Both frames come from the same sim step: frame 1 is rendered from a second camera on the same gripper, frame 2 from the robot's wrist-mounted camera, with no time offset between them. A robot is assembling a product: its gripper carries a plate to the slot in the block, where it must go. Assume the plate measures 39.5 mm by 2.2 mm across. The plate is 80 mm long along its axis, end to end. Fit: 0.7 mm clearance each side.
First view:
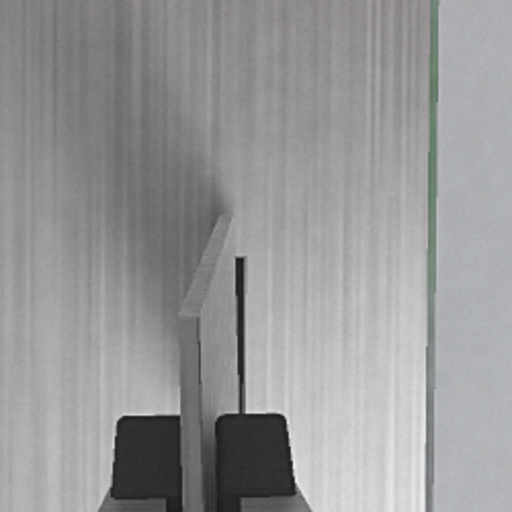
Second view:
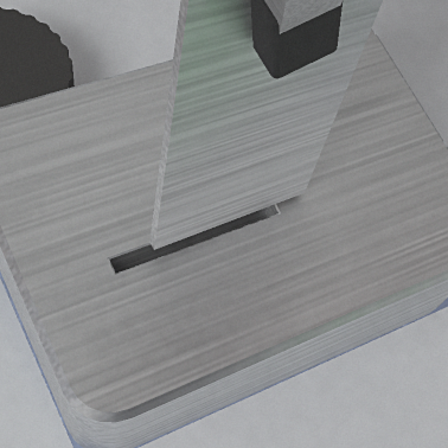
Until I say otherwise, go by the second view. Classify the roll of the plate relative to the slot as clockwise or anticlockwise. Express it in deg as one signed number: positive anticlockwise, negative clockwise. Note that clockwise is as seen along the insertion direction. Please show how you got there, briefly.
Across its tip, its midline runs from [151, 246] to [302, 189]
Matched to the slot, that would run from [150, 244] to [303, 191]
So it's rolled about 2° anticlockwise
Final answer: 2
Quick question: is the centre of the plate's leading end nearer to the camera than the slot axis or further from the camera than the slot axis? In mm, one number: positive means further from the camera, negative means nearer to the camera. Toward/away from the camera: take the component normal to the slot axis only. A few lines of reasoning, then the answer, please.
The second view: tip at [230, 216], slot at [197, 234]
The first view: tip at [230, 339], slot at [231, 387]
Let g be the gap along the axis, d the offset away from the second view's camera, and s the offset to the right in the second view
s ≈ 6.0 mm
In the second view it looks 5.9 mm out along the axis: 0.46 g + 0.89 d - 0.03 s = 5.9
In the first view it looks -7.1 mm out along the axis: 0.29 g - 0.71 d - 0.64 s = -7.1
Solving: g = 2.4 mm, d = 5.6 mm
Final answer: 5.6
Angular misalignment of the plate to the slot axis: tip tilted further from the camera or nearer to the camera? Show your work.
If it were straight, the plate would be seen about 29° from end-on
It's seen about 34° from end-on
Its back end leans 34 - 29 = 5° further from the camera, so its tip points nearer to the camera
Final answer: Nearer
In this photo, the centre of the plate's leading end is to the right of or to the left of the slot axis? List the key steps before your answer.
Tip at [230, 216], slot at [197, 234]
Gap along the axis ≈ 2.4 mm
Pushed straight in, it lands at [228, 221]
Its miss has a component of 26.4 px to the right
Scale that way ≈ 4.38 px/mm
Offset = 26.4 / 4.38 = 6.0 mm
Final answer: Right
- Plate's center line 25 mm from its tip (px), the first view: [222, 378]
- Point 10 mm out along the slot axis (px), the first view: [234, 406]
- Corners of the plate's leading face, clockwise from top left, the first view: [220, 213], [233, 213], [240, 466], [226, 466]
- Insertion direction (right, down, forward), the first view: [0.02, -0.03, 1.00]
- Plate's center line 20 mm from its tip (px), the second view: [244, 164]
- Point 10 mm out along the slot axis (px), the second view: [202, 214]
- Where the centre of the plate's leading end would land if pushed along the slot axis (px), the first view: [229, 335]
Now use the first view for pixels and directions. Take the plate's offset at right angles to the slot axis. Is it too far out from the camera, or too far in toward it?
Too far in toward the camera, 8.2 mm.
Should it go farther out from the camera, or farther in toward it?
Farther out from the camera, 8.2 mm.
